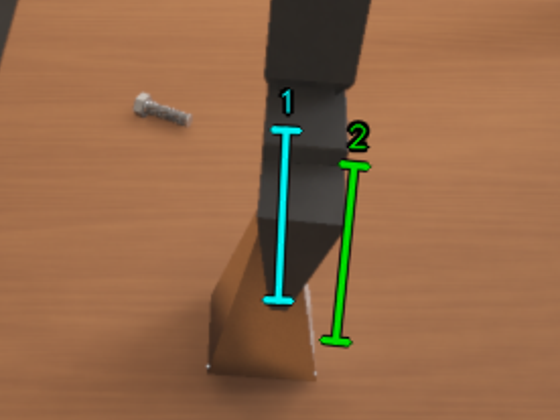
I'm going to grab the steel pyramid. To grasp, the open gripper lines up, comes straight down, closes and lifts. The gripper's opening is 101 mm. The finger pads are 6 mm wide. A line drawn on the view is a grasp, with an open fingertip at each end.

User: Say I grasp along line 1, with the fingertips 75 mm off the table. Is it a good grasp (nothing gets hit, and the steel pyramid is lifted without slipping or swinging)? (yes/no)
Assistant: yes
